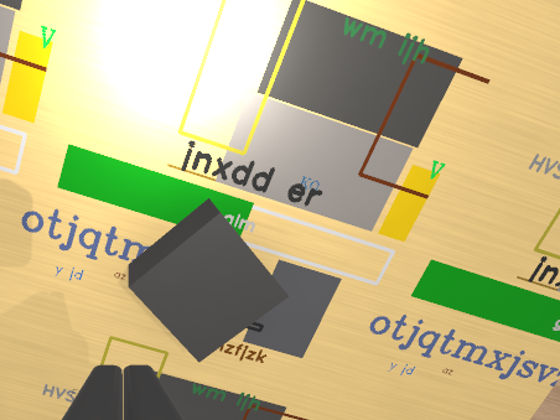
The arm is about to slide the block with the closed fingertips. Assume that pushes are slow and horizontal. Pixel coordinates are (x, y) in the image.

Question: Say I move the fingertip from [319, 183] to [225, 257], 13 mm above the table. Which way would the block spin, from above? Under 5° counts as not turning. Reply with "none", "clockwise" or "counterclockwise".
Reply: none
